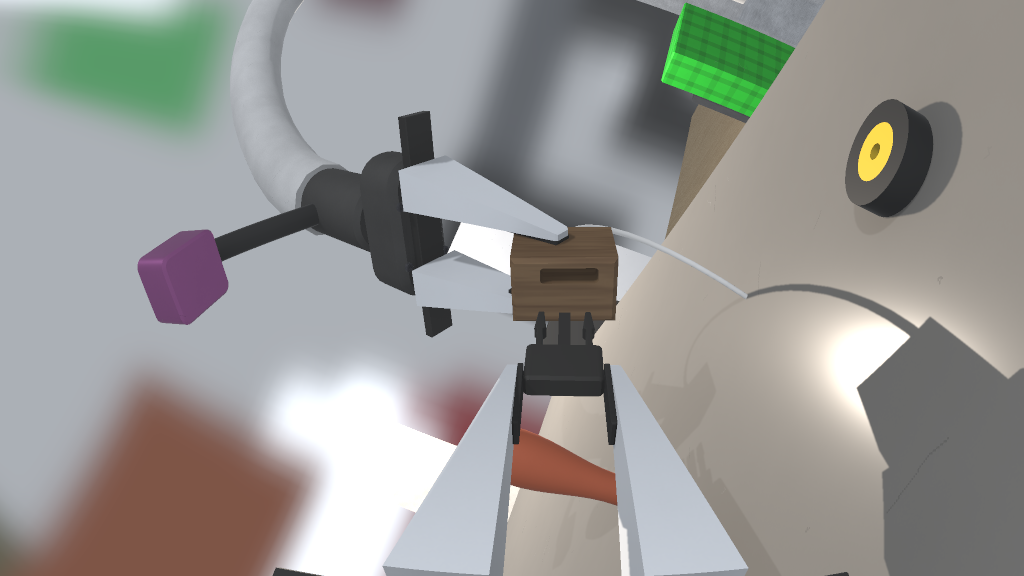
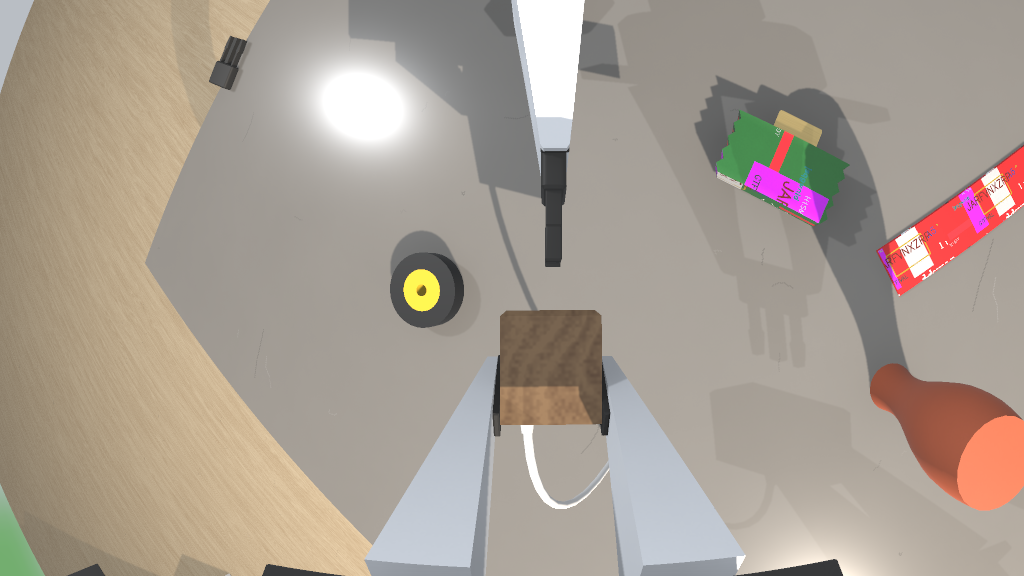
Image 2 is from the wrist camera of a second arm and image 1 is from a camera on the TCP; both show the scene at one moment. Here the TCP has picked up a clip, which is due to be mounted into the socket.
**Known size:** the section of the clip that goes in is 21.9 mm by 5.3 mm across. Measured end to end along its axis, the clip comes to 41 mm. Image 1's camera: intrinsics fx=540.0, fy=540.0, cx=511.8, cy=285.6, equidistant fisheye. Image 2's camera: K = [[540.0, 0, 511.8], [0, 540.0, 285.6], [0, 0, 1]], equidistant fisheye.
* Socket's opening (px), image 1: [569, 276]
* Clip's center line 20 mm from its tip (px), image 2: [553, 204]
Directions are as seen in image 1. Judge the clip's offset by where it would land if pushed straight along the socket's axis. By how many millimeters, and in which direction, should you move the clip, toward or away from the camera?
9 mm toward the camera
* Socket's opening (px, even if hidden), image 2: [526, 315]
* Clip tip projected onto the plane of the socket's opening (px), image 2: [553, 314]
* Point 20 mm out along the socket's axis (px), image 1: [570, 301]
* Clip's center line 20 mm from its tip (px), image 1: [564, 349]
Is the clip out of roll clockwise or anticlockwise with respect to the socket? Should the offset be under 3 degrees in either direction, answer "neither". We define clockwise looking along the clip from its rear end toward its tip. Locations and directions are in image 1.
neither
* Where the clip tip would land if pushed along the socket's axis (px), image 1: [563, 295]
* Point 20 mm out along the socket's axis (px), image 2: [526, 255]
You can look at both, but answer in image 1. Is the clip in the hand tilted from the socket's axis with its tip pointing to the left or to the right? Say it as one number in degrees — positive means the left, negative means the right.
-1
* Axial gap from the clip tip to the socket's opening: 17 mm
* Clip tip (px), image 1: [564, 317]
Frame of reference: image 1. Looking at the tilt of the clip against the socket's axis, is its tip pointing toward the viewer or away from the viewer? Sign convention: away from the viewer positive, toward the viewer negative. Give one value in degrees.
-1
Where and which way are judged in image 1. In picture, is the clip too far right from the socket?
No
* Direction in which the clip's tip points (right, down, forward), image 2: [-0.02, 1.00, -0.10]
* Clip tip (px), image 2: [553, 262]
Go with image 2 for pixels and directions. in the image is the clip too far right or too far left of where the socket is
too far right
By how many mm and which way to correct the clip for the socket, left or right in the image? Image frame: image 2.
9 mm left
